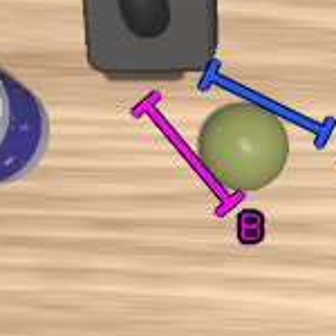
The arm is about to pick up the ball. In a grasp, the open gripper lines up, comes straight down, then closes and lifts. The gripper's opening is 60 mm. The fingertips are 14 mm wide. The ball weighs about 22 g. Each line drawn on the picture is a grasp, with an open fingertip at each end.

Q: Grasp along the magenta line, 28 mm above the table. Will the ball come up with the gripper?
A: No
